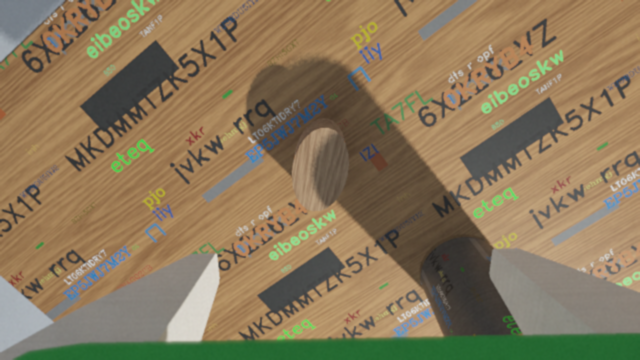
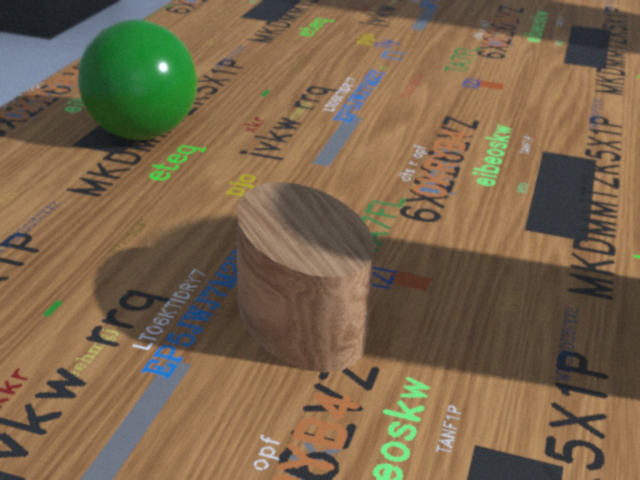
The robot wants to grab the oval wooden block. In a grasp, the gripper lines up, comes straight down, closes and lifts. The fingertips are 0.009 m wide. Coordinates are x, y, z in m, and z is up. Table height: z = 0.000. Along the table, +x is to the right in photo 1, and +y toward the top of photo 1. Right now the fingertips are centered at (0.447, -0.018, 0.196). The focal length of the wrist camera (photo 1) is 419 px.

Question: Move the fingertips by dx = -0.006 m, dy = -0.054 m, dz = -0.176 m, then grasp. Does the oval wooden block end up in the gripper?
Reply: No
